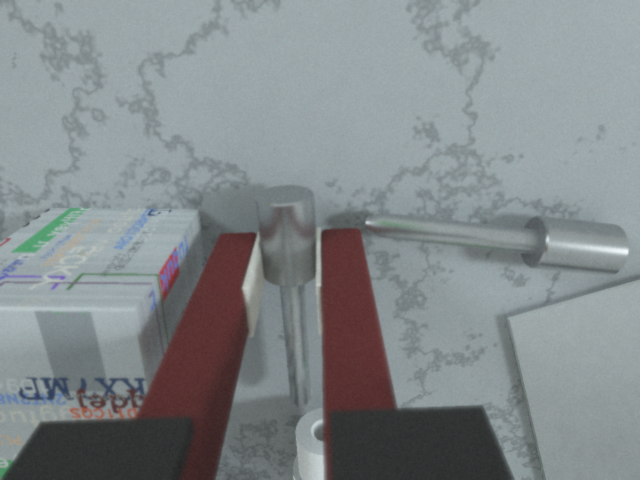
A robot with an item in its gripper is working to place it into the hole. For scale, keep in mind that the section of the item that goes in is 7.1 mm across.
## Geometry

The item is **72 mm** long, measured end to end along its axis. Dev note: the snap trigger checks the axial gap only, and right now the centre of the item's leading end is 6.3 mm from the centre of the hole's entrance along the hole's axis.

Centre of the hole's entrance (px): [325, 430]
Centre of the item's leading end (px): [301, 405]
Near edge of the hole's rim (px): [326, 439]
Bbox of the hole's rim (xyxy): [313, 420, 337, 439]
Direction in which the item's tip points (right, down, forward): [0.04, 0.90, 0.42]
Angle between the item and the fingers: 90°
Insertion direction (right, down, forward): [0.04, 0.90, 0.42]
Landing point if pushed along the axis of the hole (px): [303, 419]

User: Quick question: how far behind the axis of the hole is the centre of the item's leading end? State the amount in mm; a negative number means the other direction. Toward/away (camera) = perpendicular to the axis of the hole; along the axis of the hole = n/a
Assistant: 5.0

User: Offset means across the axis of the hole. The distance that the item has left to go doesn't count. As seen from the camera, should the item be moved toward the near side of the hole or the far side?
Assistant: near
